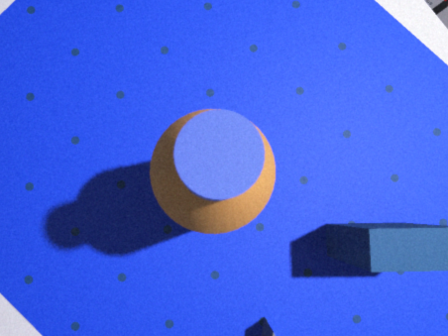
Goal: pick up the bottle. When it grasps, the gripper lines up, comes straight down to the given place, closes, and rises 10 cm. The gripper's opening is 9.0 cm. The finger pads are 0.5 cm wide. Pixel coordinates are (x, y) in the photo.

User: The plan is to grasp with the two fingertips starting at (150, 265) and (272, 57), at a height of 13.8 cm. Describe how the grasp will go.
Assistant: It's held firmly, and lifts cleanly.
